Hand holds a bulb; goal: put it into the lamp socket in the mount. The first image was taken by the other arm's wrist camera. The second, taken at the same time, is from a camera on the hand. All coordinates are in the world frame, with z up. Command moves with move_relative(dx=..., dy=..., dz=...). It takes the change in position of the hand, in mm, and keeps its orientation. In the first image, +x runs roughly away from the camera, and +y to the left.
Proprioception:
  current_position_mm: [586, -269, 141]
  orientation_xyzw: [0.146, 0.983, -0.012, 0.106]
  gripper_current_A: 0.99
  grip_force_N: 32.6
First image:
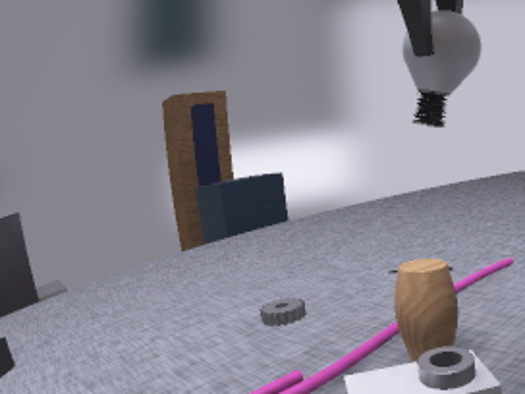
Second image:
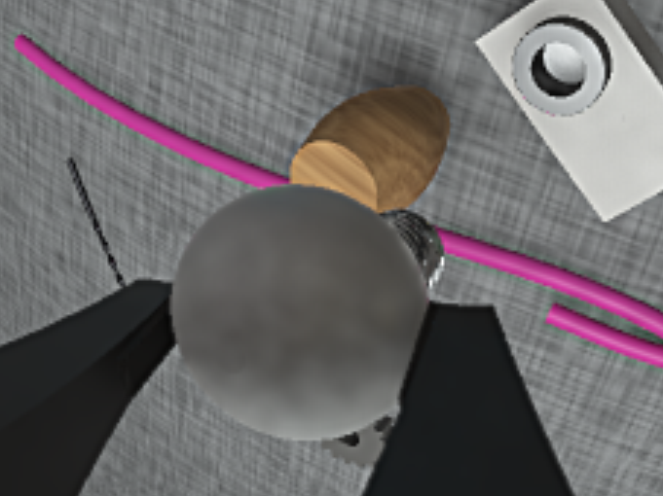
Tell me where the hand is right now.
[586, -269, 141]

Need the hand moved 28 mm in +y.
move_relative(dx=0, dy=28, dz=0)
